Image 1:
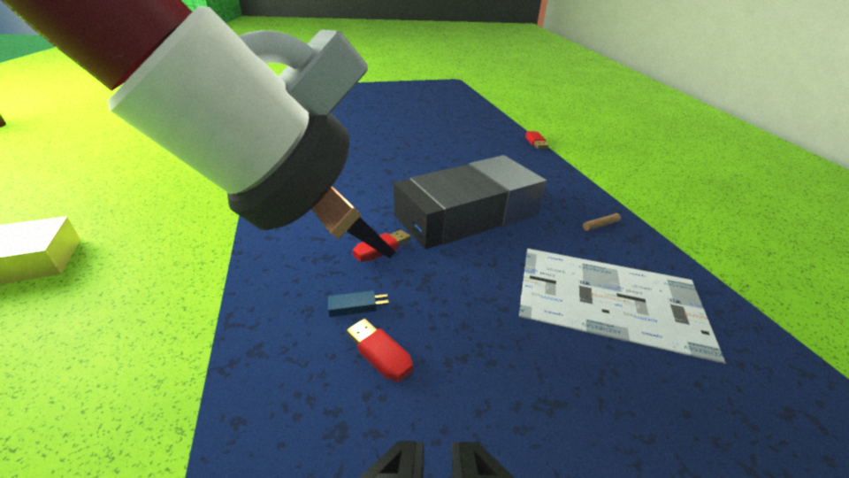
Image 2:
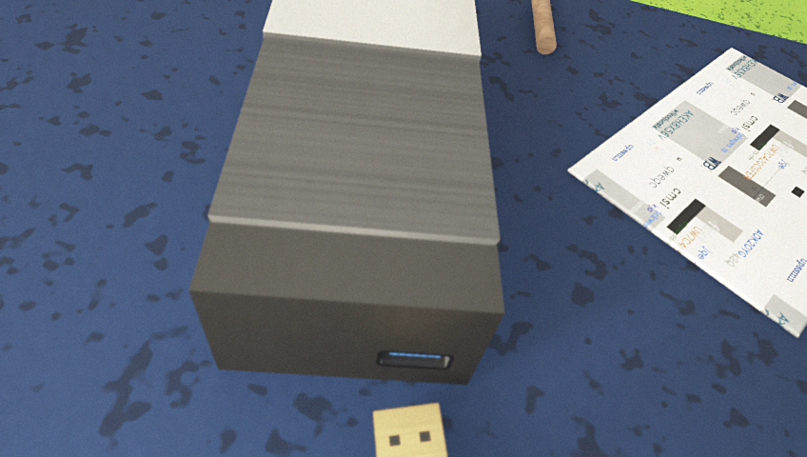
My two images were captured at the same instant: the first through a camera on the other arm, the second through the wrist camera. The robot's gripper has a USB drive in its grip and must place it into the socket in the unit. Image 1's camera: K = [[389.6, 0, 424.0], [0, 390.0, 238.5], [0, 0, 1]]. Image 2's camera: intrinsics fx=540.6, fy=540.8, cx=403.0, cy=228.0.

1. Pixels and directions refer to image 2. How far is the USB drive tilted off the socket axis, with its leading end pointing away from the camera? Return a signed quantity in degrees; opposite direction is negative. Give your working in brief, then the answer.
If it were straight, the USB drive would be seen about 70° from end-on
It's seen about 71° from end-on
Its tail end leans 71 - 70 = 1° further from the camera, so its leading end points nearer to the camera
Answer: -1
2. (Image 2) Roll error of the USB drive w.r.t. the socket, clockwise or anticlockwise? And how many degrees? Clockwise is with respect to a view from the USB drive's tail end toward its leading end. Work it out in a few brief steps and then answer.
Across its leading end, its midline runs from (373, 414) to (438, 406)
Matched to the socket, that would run from (373, 412) to (438, 407)
So it's rolled about 8° anticlockwise
Answer: Anticlockwise, 8 deg
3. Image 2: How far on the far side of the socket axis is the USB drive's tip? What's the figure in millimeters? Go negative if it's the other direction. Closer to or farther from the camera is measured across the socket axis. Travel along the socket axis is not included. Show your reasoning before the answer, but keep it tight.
Image 2: leading end at (406, 410), socket at (414, 360)
Image 1: leading end at (406, 235), socket at (417, 229)
Let g be the gap along the axis, d the offset away from image 2's camera, and s the offset to the right in image 2
s ≈ -1.5 mm
In image 2 it looks 8.9 mm out along the axis: 0.91 g + 0.42 d = 8.9
In image 1 it looks 1.7 mm across the axis (down is positive): 0.85 d + 0.53 s = 1.7
Solving: g = 8.4 mm, d = 2.9 mm
Answer: 2.9
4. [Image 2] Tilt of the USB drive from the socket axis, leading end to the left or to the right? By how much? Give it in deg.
Left, 8 deg
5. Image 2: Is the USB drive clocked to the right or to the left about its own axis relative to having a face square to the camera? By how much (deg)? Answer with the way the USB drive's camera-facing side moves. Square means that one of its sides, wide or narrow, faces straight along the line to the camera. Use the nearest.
Right, 1 deg
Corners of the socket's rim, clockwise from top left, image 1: (413, 222), (421, 230), (421, 236), (413, 227)
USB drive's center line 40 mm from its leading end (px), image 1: (356, 255)
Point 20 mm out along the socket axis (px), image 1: (392, 236)
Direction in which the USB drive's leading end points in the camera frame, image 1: [0.79, -0.34, 0.51]
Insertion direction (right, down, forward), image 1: [0.87, -0.27, 0.42]
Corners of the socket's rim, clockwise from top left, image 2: (382, 352), (450, 356), (445, 368), (380, 363)
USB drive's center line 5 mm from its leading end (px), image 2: (409, 438)
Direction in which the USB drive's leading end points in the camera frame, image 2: [-0.12, -0.79, 0.60]
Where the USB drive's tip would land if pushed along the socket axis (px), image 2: (406, 366)
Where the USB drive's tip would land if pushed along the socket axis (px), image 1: (416, 232)
